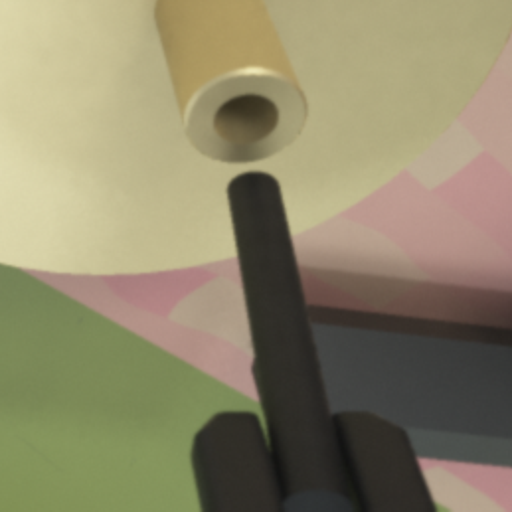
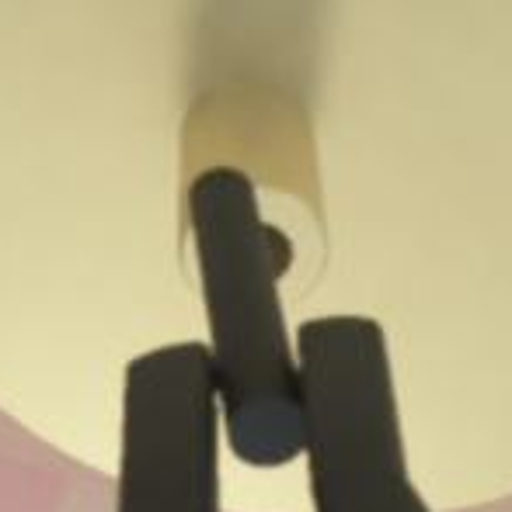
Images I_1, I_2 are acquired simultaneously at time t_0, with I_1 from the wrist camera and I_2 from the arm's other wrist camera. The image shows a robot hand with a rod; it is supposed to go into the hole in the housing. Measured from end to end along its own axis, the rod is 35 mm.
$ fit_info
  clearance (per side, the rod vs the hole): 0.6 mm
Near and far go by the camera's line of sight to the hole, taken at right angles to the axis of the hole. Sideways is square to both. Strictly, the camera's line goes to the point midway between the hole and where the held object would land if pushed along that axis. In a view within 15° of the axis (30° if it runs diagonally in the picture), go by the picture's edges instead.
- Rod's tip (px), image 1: (253, 189)
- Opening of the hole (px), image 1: (246, 119)
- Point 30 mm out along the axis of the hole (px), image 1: (328, 355)
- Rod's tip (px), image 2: (221, 196)
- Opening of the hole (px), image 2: (253, 254)
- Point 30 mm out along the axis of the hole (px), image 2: (266, 471)
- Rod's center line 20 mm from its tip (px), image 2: (245, 317)
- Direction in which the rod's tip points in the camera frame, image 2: [-0.05, -0.40, 0.92]
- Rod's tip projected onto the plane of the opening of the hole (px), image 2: (220, 182)
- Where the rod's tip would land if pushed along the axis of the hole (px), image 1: (248, 173)
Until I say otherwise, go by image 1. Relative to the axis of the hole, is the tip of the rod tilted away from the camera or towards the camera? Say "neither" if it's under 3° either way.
neither
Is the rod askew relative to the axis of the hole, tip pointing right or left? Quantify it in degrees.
5° right
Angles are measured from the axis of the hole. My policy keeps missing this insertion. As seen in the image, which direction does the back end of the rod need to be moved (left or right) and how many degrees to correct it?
Right, 5 degrees
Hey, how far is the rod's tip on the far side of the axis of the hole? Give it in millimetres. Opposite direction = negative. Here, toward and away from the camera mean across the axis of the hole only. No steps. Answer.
7.9
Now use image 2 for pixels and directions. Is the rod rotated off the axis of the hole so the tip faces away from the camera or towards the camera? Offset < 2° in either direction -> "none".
Away
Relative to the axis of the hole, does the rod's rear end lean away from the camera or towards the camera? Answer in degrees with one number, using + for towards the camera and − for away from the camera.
3
